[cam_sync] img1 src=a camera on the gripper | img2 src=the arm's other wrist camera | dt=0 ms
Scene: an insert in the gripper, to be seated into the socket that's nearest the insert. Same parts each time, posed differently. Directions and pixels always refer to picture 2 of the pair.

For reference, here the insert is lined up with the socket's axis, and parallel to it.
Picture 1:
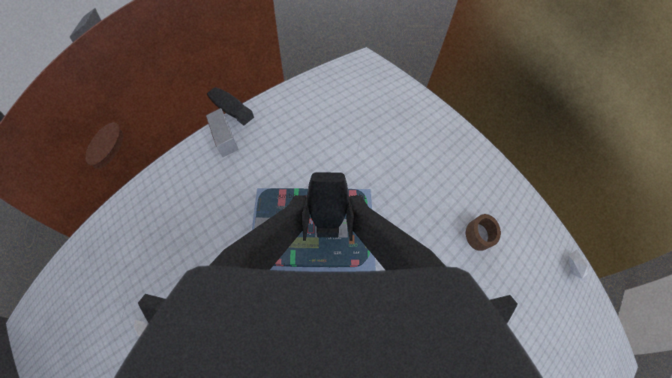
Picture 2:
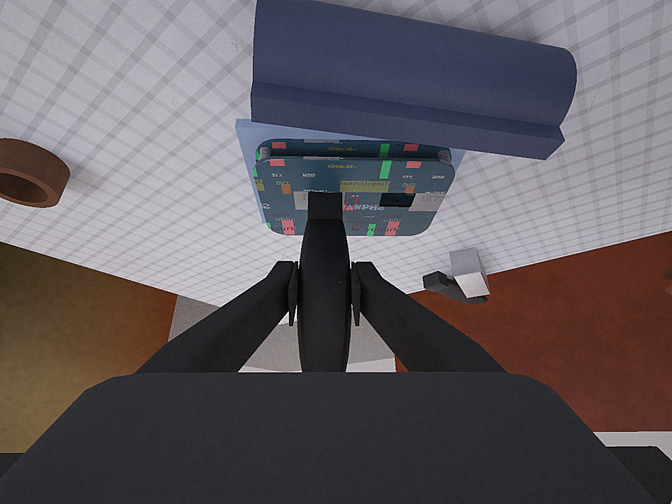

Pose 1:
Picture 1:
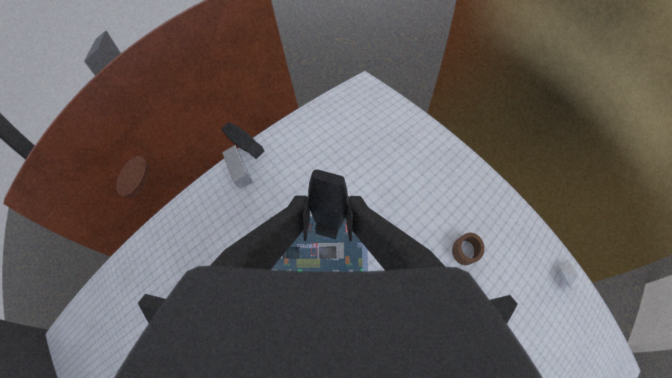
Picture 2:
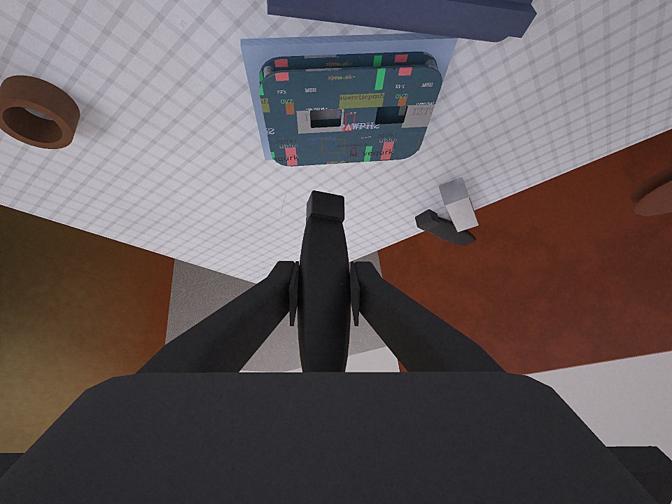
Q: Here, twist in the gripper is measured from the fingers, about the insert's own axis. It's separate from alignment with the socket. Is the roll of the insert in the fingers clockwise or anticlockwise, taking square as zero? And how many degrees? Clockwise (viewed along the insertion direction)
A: 16° clockwise

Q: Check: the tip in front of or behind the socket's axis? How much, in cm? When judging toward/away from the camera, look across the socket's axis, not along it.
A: 0.74 cm behind

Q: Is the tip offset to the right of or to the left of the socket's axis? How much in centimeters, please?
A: 0.54 cm left

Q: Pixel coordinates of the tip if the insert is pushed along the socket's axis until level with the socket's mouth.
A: (317, 130)

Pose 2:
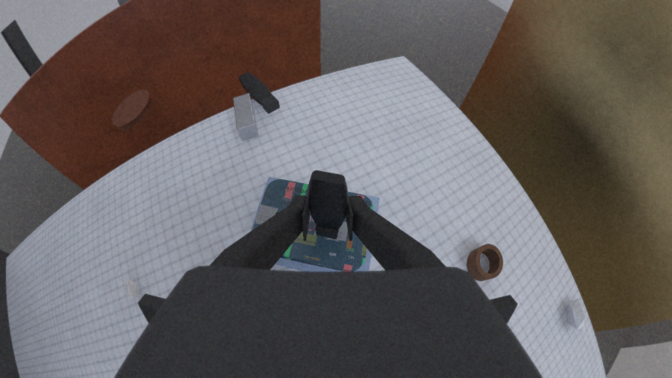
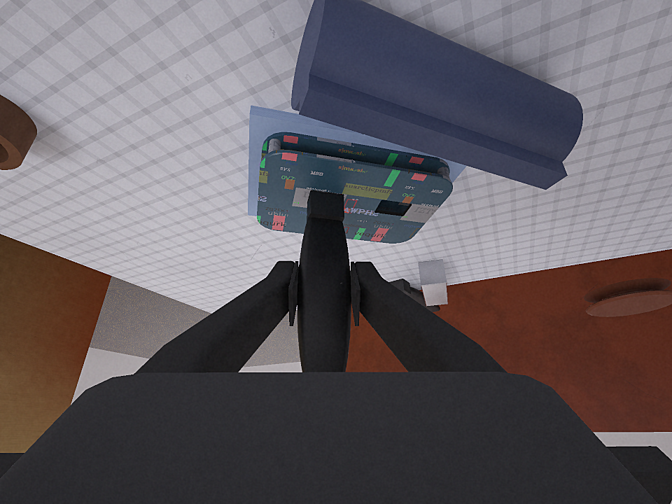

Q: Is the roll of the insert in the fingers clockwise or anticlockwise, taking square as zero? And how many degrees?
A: 11° clockwise

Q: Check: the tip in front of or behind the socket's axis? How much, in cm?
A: 0.00 cm

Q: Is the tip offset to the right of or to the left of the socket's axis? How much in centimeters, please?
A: 0.00 cm

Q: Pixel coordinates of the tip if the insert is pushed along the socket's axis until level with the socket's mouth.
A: (325, 199)

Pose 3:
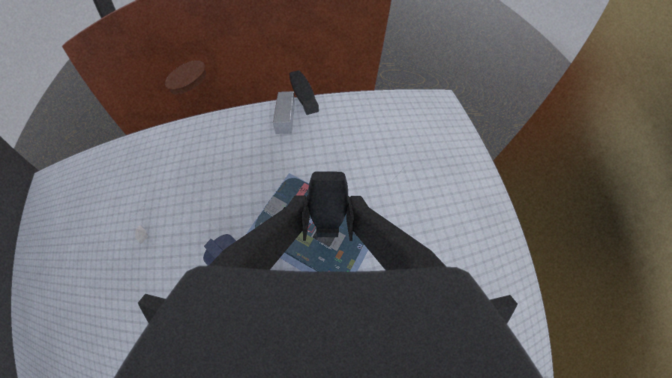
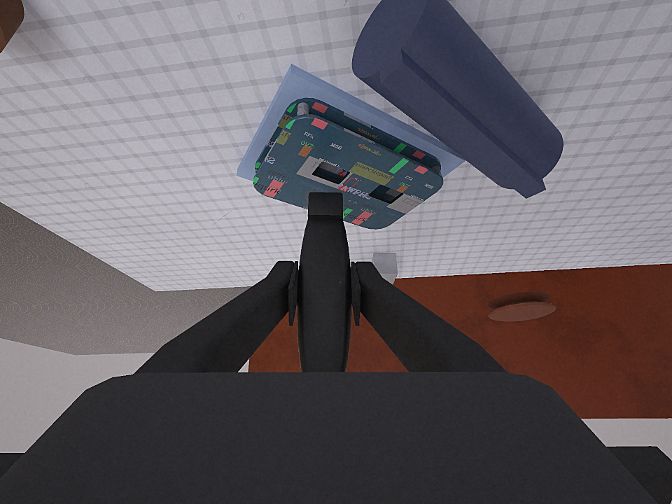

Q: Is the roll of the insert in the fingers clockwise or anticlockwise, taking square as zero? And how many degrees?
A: 0°

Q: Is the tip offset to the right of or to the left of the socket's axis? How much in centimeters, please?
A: 0.25 cm left

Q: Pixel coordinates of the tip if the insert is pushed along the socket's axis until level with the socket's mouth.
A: (326, 173)

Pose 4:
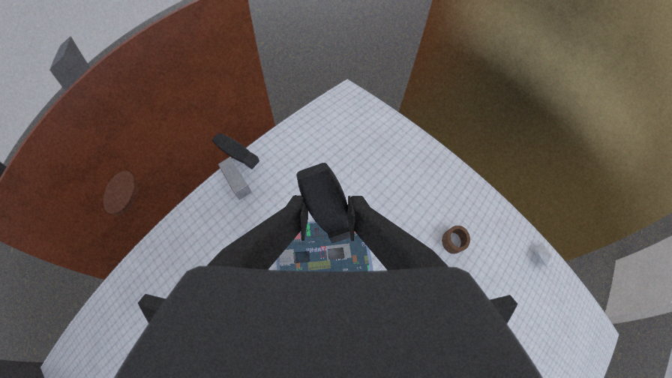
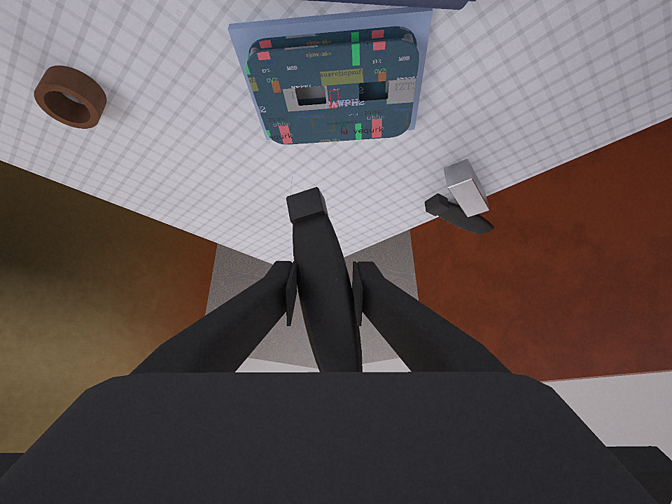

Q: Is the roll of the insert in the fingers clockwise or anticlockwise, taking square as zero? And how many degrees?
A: 16° anticlockwise

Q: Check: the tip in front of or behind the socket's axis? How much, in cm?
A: 0.16 cm behind

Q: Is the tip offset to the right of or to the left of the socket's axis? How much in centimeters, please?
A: 0.09 cm left

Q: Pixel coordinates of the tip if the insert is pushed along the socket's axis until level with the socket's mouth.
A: (309, 98)
